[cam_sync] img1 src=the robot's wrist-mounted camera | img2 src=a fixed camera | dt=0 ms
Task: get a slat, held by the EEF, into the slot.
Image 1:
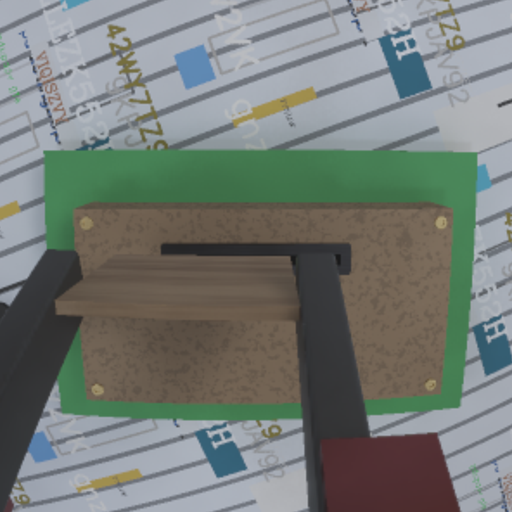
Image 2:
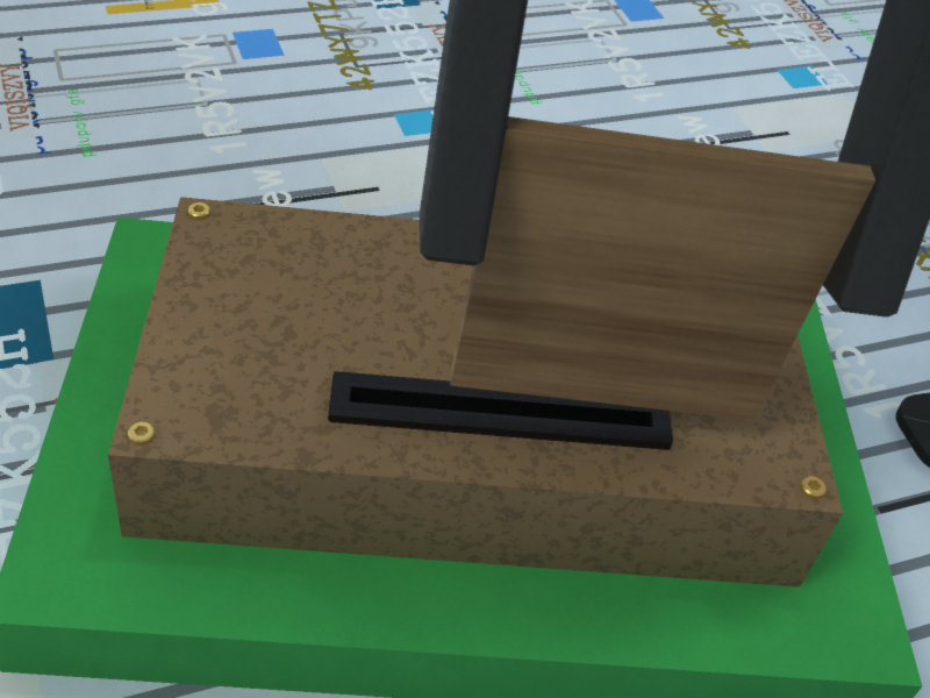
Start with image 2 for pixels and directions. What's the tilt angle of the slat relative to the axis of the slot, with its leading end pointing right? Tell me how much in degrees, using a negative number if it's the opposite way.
-2
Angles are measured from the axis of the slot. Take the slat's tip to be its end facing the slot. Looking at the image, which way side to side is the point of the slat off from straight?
Left
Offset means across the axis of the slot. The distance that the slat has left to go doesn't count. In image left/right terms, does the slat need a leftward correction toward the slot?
Yes
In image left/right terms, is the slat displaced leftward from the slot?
No
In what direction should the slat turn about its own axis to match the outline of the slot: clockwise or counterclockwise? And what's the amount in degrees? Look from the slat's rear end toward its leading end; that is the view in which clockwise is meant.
0 degrees
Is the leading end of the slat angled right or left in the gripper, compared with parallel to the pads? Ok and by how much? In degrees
0 degrees
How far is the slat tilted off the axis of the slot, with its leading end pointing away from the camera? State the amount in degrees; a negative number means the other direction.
-1
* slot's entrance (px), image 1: (256, 260)
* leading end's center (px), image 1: (201, 260)
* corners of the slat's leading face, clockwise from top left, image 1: (116, 253), (289, 256), (289, 266), (116, 264)
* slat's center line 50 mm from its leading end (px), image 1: (181, 297)
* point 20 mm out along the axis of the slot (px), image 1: (257, 272)
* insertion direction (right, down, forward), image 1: [-0.07, -0.08, 0.99]
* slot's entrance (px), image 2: (502, 407)
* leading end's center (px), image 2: (603, 396)
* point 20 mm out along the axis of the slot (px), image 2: (516, 342)
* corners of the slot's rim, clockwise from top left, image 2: (350, 386), (651, 412), (653, 427), (349, 401)
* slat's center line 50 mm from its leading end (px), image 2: (669, 211)
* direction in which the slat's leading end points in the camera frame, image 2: [-0.15, 0.69, 0.71]
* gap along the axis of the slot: 7.6 mm
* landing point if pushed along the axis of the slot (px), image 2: (596, 419)
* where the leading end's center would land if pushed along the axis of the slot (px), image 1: (203, 256)
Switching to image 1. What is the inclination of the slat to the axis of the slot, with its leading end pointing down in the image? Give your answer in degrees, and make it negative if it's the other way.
0
